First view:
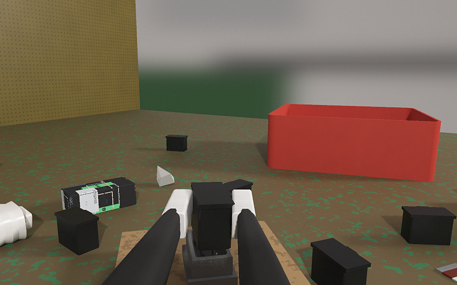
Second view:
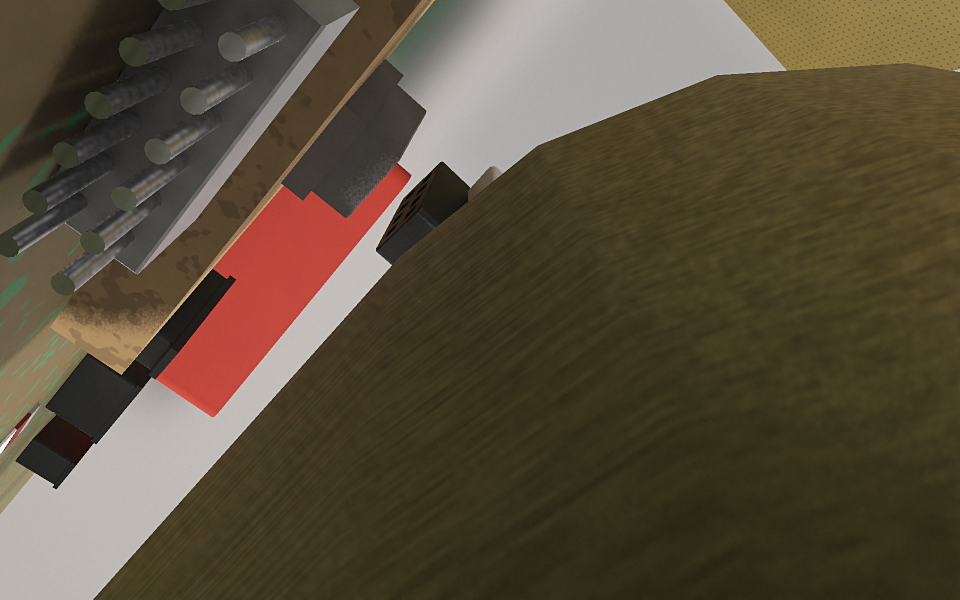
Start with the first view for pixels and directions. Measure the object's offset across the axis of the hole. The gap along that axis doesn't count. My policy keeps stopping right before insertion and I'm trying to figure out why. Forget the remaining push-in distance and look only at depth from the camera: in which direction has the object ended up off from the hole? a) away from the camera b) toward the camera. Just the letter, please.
b

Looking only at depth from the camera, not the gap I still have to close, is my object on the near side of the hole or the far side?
It's on the near side.

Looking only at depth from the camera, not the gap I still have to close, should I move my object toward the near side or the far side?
Toward the far side.

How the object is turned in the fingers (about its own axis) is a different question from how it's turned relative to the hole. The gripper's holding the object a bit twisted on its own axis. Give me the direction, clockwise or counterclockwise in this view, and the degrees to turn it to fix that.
Clockwise, 12°

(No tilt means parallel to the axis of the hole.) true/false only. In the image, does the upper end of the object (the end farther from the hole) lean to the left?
false

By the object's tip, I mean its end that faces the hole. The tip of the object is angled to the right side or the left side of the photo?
It is angled to the left side.

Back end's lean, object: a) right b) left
a

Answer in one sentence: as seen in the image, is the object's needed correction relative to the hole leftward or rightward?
Its needed correction is leftward.

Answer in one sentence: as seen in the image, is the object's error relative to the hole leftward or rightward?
Its error is rightward.

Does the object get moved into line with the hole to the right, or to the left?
left
